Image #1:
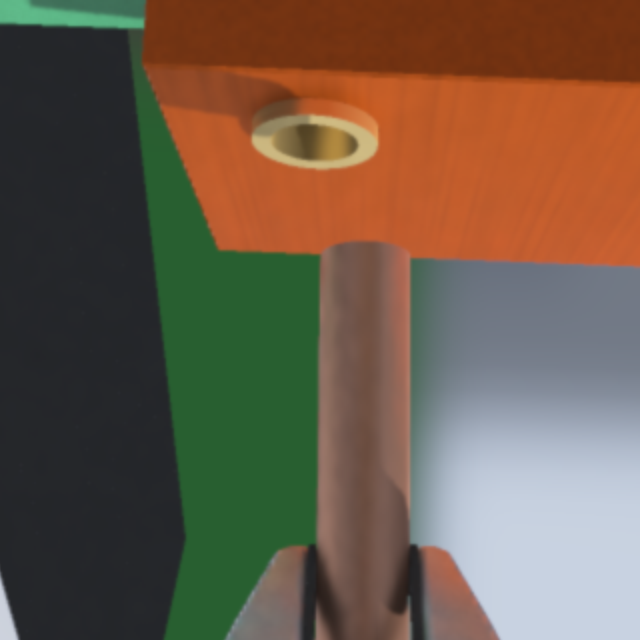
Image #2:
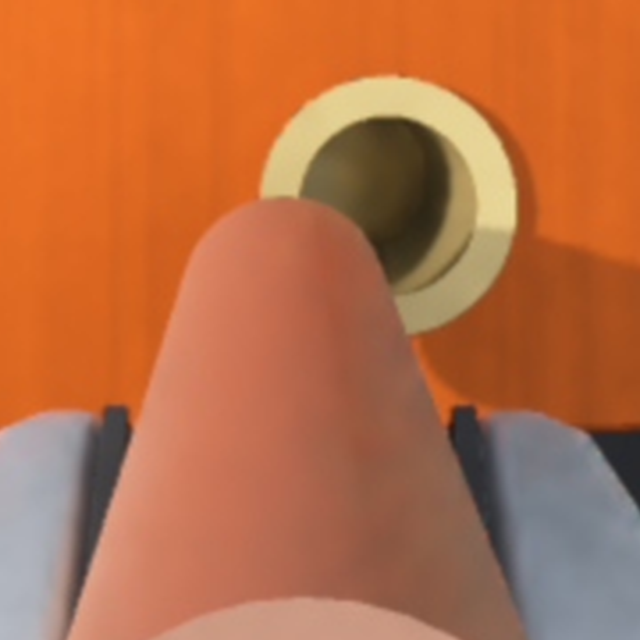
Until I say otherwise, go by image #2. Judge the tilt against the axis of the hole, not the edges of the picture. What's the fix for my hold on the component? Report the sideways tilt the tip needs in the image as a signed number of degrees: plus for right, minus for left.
-2°

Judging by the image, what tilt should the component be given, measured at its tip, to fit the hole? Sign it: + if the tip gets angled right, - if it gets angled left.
-2°

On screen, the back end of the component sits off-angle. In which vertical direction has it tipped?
Down

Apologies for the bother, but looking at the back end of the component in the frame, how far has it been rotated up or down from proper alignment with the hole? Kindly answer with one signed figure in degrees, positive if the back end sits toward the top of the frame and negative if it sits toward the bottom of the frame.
-2°

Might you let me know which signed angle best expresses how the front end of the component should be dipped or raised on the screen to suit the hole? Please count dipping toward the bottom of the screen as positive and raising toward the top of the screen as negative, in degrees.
+2°

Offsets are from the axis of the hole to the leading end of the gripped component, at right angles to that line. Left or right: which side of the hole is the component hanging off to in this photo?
left

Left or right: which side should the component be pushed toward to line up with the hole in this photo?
right

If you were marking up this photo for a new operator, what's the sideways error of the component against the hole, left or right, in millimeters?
Left, 6.3 mm

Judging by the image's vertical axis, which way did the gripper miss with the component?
Down

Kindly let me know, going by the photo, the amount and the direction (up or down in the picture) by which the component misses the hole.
Down, 3.3 mm
